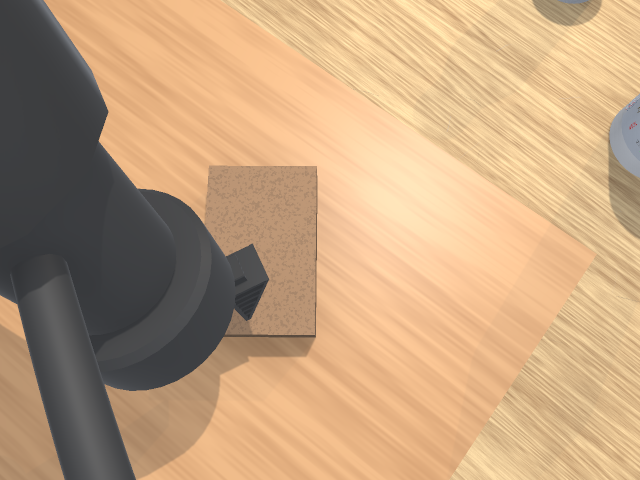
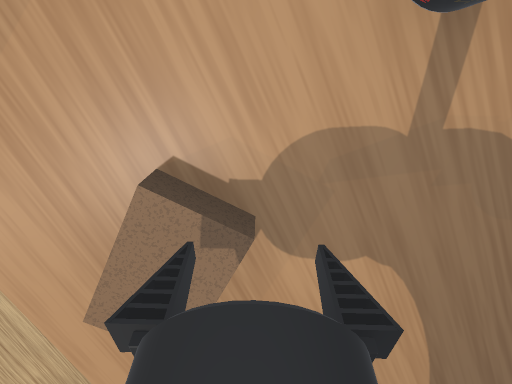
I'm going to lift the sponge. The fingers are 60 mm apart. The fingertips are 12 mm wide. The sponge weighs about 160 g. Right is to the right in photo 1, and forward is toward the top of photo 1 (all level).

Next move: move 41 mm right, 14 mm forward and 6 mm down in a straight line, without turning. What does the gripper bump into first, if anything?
Nothing
